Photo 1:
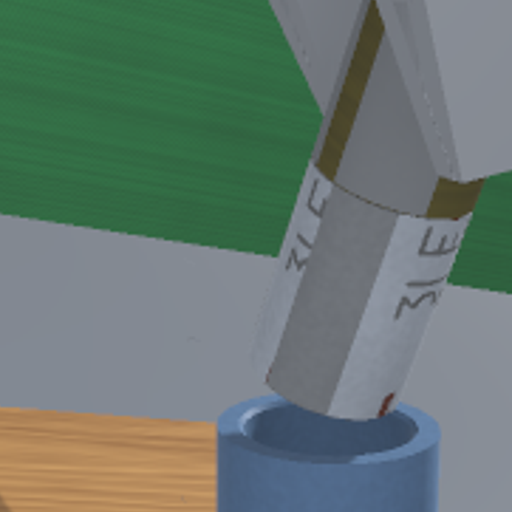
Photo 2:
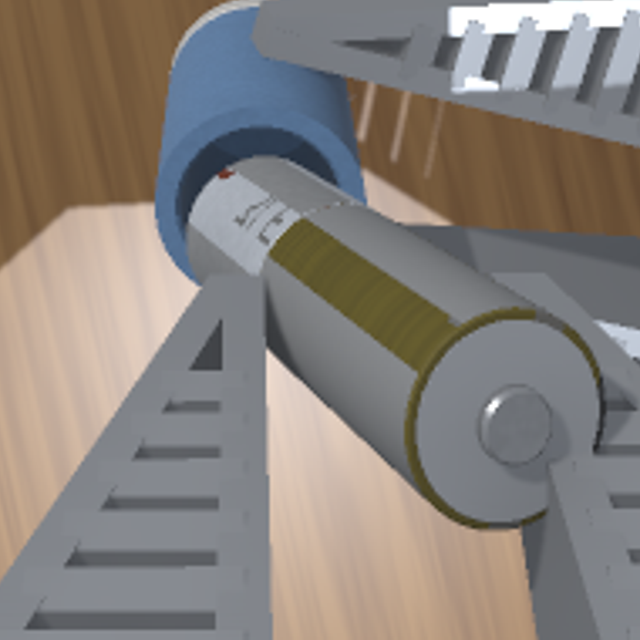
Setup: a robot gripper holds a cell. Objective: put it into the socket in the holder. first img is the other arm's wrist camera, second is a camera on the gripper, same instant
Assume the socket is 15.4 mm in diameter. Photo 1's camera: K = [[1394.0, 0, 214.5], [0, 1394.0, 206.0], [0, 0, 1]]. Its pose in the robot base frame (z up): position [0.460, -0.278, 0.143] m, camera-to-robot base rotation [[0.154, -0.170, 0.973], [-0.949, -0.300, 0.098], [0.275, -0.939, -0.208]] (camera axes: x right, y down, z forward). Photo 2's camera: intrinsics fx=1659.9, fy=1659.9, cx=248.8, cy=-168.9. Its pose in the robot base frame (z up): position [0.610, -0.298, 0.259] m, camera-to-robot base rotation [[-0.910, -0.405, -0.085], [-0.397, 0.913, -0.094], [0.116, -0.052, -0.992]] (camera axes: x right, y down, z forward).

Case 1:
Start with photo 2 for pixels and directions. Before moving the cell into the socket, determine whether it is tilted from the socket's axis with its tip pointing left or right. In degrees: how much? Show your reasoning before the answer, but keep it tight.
Tip at (259, 233)
50 mm back along its center line: (510, 421)
If it were straight, that would be at (266, 579)
The difference has a component of 248.4 px right
At about 15.83 px/mm, that's 248.4 / 15.83 = 15.7 mm
Its back end leans asin(15.7 / 50) = 18° that way, so its tip points left
So: 18° left
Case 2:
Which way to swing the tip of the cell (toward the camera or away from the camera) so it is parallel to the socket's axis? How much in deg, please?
10° toward
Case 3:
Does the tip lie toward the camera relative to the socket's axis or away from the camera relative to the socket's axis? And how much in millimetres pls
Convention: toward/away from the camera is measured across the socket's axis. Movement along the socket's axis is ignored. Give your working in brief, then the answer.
Photo 2: tip at (259, 233), socket at (260, 206)
Photo 1: tip at (323, 375), socket at (328, 424)
Let g be the gap along the axis, d the offset away from photo 2's camera, and s the offset to the right in photo 2
s ≈ -0.2 mm
In photo 2 it looks 2.3 mm out along the axis: 0.41 g + 0.91 d = 2.3
In photo 1 it looks 4.4 mm out along the axis: 0.95 g - 0.12 d - 0.3 s = 4.4
Solving: g = 4.6 mm, d = 0.4 mm
So: 0.4 mm away
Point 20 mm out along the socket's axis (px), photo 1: (333, 207)
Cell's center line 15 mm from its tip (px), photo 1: (374, 230)
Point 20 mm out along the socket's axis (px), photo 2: (263, 307)
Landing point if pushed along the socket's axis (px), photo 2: (258, 211)
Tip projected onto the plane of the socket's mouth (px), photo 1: (322, 424)
